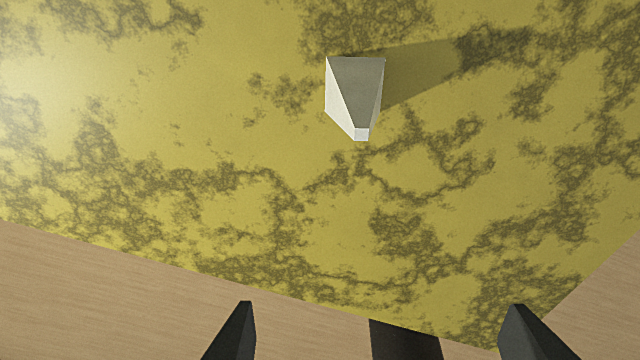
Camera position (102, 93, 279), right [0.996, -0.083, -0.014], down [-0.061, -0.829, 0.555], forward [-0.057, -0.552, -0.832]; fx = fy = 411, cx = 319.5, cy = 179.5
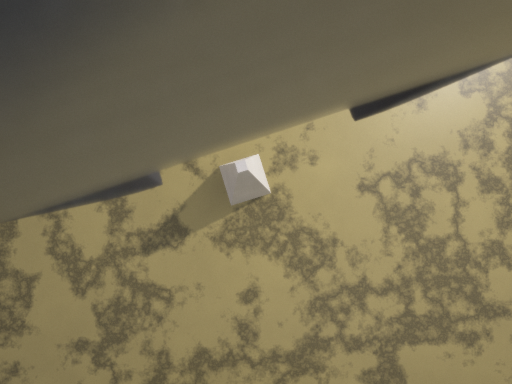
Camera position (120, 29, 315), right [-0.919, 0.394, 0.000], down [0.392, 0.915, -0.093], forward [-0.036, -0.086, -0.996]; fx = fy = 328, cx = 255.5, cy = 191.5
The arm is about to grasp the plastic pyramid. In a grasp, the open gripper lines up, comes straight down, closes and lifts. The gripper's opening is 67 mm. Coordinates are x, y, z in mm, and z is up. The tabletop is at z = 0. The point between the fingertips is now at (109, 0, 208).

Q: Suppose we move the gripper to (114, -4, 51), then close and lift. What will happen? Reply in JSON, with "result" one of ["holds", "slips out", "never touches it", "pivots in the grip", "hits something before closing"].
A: {"result": "holds"}
